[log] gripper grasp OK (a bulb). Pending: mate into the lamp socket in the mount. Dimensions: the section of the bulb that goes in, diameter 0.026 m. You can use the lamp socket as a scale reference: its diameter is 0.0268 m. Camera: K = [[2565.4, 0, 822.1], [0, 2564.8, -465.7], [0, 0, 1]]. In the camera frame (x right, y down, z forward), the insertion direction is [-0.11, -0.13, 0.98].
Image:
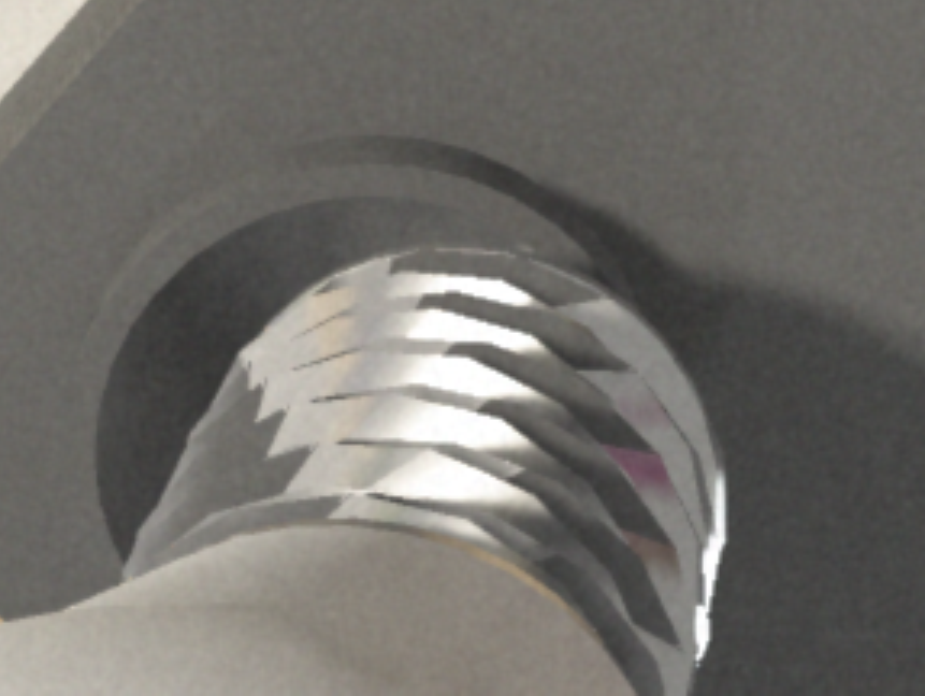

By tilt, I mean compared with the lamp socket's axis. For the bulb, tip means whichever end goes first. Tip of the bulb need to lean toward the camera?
No
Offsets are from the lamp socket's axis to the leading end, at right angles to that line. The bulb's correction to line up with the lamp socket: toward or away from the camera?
Away
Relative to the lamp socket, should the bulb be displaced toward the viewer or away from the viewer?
Away from the viewer
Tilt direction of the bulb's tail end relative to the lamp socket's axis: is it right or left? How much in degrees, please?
8.9 degrees left
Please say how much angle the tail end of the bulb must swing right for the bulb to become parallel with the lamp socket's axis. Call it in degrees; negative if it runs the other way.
8.9
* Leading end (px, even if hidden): (469, 469)
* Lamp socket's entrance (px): (363, 447)
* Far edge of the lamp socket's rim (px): (343, 692)
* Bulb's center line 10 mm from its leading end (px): (429, 587)
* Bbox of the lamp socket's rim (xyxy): [95, 196, 626, 692]
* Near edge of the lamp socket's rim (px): (384, 196)
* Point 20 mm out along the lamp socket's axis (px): (335, 669)
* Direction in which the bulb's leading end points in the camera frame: [0.05, -0.18, 0.98]
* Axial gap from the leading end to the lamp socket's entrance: 4.1 mm
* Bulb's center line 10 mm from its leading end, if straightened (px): (465, 576)
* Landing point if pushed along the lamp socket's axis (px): (471, 430)
